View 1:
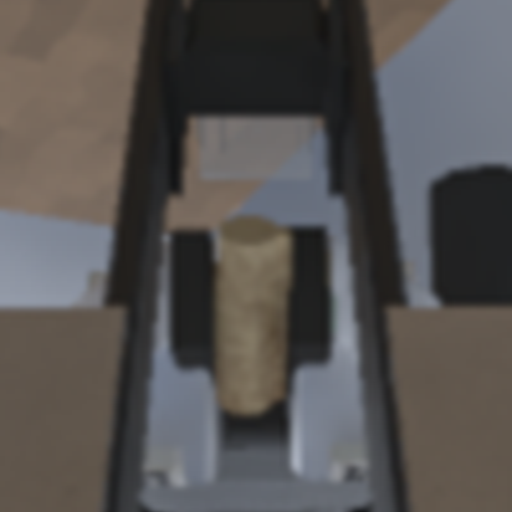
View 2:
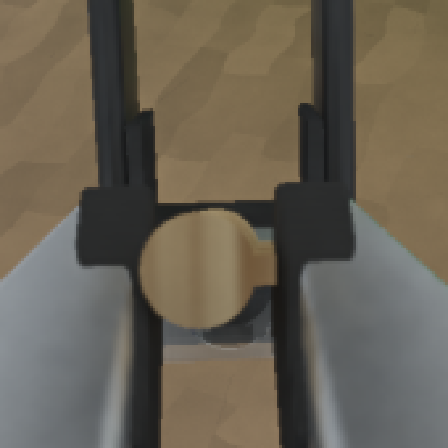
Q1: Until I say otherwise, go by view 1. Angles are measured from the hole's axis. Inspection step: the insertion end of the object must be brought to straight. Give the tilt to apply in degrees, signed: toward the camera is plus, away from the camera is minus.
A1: 10°
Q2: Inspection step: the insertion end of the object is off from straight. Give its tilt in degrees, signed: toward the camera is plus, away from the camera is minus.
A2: -10°
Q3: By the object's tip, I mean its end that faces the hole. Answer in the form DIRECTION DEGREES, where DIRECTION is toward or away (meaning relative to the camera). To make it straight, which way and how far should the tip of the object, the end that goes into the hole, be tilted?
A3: toward 10
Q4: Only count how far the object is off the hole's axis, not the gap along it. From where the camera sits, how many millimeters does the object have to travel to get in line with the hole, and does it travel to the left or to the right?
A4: 1.1 mm, to the right
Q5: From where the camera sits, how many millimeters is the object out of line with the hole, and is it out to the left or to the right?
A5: 1.1 mm, to the left
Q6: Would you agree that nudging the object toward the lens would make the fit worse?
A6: Yes
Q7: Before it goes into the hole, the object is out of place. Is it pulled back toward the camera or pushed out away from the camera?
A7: Pulled back
